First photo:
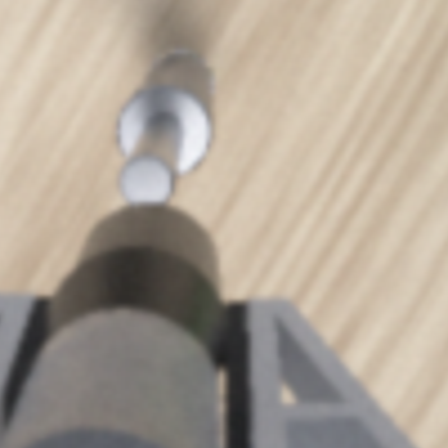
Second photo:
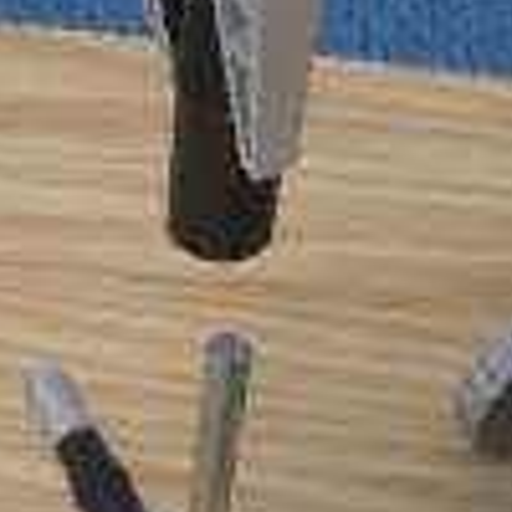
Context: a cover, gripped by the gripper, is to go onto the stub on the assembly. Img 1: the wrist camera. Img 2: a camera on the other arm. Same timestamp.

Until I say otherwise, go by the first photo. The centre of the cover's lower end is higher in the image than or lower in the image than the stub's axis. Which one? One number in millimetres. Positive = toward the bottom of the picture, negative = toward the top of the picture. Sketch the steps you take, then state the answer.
Leading end at (149, 268), stub at (146, 182)
Gap along the axis ≈ 23.8 mm
Pushed straight on, it lands at (160, 222)
Its miss has a component of 39.7 px toward the bottom of the picture
Scale that way ≈ 8.63 px/mm
Offset = 39.7 / 8.63 = 4.6 mm
Final answer: 4.6
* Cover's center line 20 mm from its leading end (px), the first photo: (139, 324)
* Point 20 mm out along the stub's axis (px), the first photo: (135, 214)
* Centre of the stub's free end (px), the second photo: (229, 347)
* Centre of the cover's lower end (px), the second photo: (219, 227)
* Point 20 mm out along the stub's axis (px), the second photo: (244, 234)
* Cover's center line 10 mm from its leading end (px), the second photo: (226, 163)
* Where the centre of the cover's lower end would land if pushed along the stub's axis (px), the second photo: (203, 364)
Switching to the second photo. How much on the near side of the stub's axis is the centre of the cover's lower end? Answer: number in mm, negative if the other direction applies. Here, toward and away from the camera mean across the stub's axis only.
3.7
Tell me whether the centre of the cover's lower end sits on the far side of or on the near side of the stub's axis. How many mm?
3.7 mm to the near side
